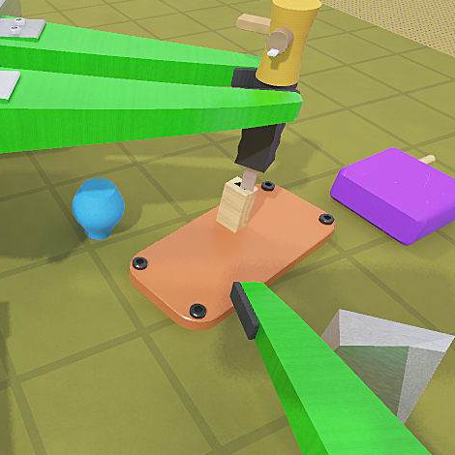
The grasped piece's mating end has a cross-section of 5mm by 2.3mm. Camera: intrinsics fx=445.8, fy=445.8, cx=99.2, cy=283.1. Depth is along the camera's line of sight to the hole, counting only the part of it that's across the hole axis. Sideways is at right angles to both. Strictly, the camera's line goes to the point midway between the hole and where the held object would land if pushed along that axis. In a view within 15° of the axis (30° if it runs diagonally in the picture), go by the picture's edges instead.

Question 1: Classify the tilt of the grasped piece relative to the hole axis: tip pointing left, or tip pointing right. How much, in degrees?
1 degree right

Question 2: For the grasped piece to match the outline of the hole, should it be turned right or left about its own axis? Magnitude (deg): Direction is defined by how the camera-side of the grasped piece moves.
Can't tell exactly from this view: somewhere between 20 degrees left and 10 degrees right. A closer look or another angle would help.

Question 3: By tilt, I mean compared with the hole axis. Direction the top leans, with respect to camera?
Toward the camera.

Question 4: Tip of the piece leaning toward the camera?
No

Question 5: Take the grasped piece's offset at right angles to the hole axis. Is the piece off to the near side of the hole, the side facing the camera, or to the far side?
near

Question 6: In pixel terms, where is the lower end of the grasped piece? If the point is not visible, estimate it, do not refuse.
(247, 188)

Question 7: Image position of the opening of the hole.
(241, 185)

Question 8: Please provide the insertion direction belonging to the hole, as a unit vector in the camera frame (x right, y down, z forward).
[0.00, 0.67, 0.74]

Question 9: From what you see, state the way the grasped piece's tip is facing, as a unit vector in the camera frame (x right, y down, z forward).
[0.04, 0.65, 0.76]

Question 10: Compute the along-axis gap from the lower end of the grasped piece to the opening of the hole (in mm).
0.2

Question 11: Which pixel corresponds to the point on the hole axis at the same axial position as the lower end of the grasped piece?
(241, 184)

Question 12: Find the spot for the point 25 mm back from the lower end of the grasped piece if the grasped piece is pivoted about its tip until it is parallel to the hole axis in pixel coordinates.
(265, 126)

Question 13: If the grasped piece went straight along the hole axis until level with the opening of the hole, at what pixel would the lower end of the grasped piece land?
(247, 188)
